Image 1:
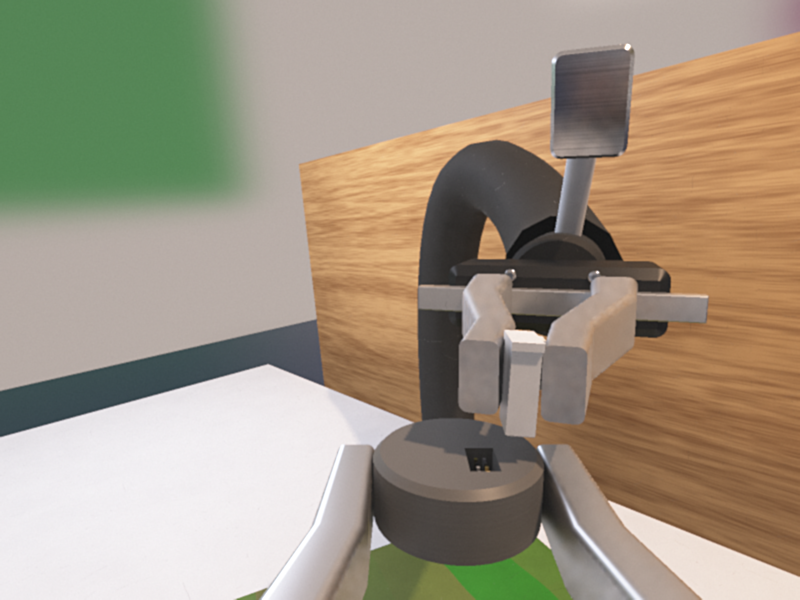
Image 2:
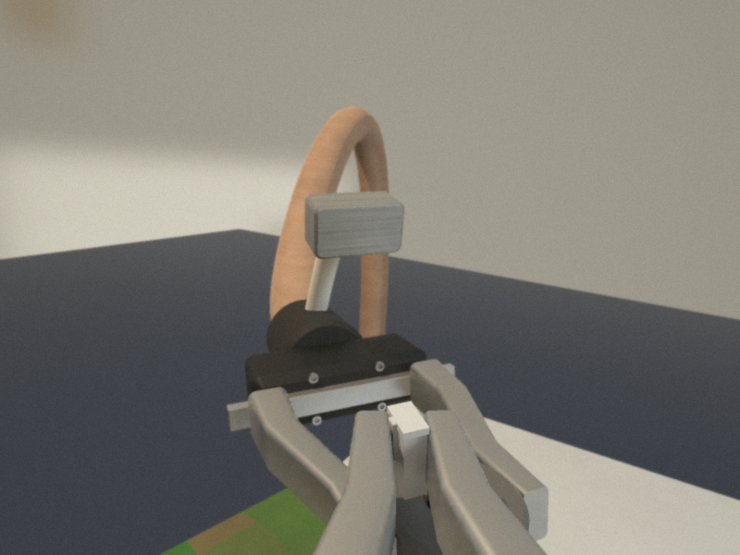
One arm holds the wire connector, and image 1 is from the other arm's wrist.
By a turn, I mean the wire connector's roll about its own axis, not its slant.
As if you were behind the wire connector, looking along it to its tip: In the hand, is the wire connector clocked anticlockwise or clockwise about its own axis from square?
anticlockwise
